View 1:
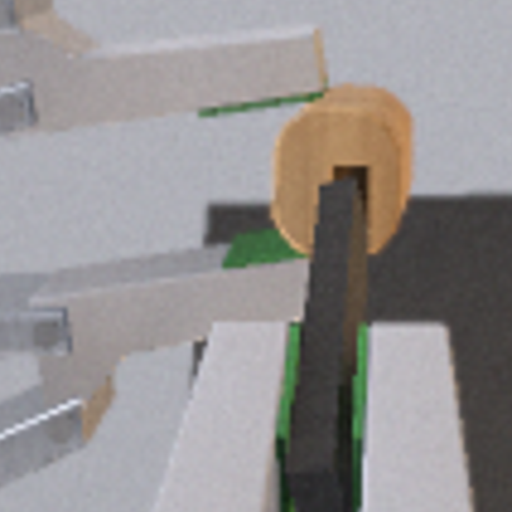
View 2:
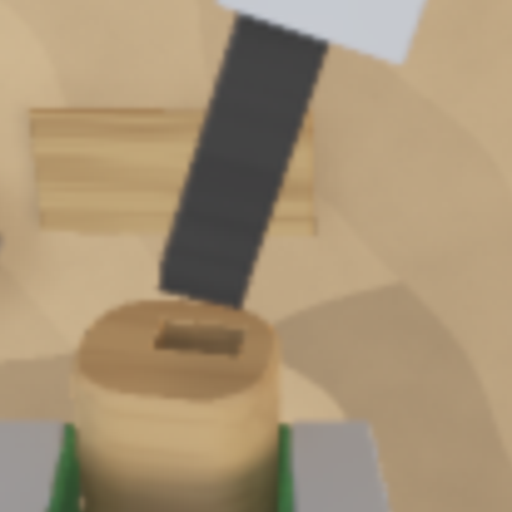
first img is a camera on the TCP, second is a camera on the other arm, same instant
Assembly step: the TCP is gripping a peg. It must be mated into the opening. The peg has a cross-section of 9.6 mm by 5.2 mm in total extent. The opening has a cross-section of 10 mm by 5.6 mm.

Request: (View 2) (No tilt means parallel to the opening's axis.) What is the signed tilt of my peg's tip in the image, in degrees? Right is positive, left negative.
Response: -17°
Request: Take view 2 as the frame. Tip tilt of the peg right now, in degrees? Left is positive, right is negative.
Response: +17°
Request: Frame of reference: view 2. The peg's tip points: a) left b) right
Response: a
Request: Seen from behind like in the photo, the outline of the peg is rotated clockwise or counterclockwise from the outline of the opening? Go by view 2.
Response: counterclockwise
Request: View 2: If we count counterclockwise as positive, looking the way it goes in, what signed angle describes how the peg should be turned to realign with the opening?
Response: -13°
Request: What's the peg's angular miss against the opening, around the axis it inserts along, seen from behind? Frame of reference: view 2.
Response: 13 degrees counterclockwise
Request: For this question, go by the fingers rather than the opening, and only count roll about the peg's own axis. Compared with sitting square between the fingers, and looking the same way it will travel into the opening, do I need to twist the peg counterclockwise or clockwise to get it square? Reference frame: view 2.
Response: clockwise
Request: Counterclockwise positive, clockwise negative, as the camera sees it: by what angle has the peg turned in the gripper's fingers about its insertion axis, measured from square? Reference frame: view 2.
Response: 13°
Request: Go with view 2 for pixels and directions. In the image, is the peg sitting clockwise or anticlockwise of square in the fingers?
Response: anticlockwise
